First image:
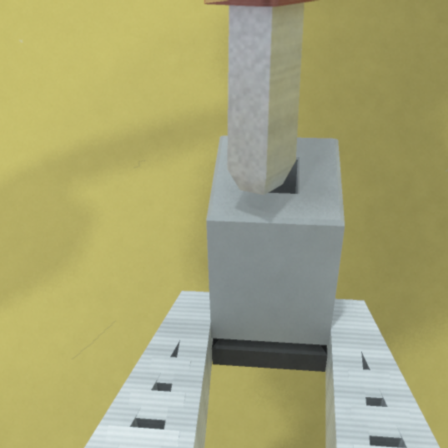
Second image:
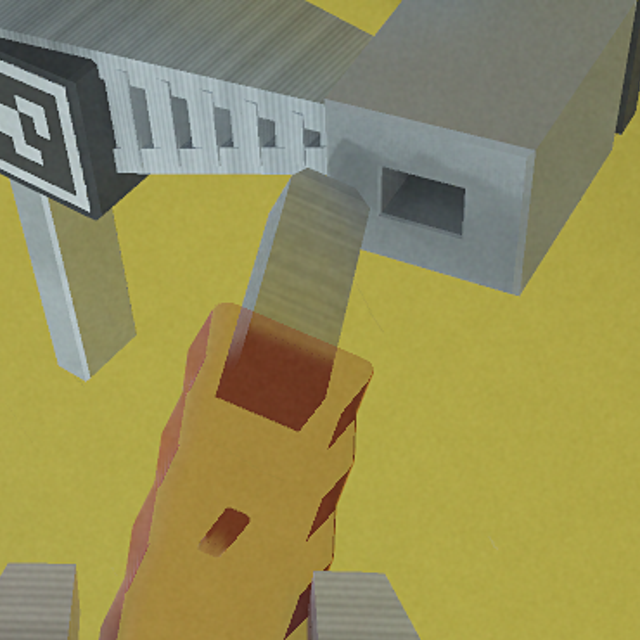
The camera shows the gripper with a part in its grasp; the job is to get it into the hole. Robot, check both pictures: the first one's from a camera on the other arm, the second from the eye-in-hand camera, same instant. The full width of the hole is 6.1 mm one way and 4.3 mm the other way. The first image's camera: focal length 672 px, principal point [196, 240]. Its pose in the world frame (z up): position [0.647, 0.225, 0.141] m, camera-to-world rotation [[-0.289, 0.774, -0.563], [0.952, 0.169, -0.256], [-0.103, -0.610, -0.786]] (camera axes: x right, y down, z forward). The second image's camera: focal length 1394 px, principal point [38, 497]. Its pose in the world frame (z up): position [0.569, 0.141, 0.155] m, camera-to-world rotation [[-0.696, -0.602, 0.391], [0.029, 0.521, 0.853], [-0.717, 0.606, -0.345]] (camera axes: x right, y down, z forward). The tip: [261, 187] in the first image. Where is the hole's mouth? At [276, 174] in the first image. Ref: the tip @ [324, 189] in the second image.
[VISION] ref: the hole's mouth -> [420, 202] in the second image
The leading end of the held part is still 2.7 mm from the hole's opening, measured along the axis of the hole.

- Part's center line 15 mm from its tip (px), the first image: [267, 19]
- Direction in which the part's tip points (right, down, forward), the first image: [0.01, 0.92, 0.40]
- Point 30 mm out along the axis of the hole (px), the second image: [201, 512]
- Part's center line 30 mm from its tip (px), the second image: [233, 532]
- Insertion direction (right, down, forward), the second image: [0.56, -0.72, 0.42]
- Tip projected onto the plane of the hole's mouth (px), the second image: [342, 166]
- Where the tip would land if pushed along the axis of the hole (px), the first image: [260, 209]
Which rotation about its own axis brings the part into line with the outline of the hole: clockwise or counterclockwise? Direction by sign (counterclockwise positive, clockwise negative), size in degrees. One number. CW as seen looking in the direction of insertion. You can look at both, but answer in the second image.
27
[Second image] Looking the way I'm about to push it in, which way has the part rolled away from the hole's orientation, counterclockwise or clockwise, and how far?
Clockwise, 27°.
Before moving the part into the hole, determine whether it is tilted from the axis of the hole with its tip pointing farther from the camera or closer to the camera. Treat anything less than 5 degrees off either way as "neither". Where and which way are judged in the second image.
Farther
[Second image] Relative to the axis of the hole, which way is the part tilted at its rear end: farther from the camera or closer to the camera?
Closer
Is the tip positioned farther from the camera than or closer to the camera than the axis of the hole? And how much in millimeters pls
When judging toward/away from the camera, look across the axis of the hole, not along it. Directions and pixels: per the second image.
Farther, 1 mm
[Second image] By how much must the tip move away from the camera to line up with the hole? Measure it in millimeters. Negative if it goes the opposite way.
-1
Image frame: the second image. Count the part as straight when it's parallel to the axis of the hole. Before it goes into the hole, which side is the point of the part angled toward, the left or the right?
It's angled toward the left.
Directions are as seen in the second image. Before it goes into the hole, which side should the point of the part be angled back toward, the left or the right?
It should be angled back toward the right.
